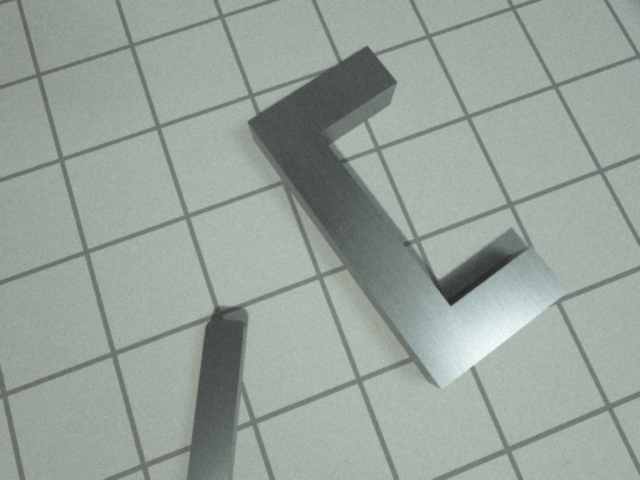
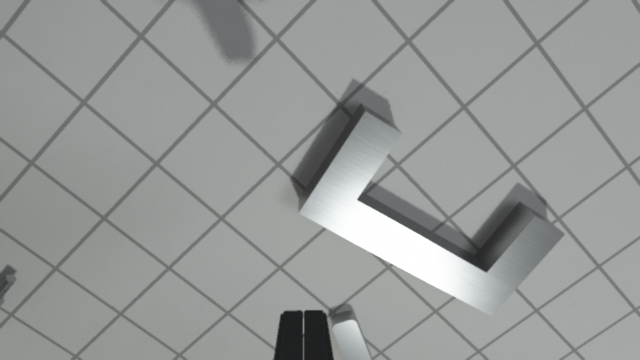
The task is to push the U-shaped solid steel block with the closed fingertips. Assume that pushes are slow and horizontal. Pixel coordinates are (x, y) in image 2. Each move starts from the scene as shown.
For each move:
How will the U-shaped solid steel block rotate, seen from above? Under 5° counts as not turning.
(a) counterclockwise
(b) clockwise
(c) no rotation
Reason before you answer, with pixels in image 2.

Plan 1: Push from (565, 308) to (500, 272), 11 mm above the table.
Center of mass: (421, 227)
Looking along the push, its line passes 1 mm right of the center of mass.
That leaves almost no lever to turn it.
Answer: c

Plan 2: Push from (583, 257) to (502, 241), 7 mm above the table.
Center of mass: (421, 227)
Looking along the push, its line passes 1 mm right of the center of mass.
That leaves almost no lever to turn it.
Answer: c

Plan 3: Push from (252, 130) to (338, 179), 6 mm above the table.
Center of mass: (421, 227)
The line of the push goes through the center of mass.
That leaves almost no lever to turn it.
Answer: c
